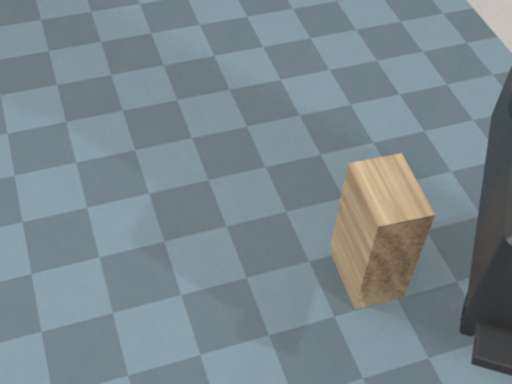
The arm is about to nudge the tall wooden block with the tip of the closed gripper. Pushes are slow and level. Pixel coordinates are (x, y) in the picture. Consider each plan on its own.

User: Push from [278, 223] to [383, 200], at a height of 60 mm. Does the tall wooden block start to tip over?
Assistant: Yes.

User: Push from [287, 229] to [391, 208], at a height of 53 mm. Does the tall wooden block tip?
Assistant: Yes
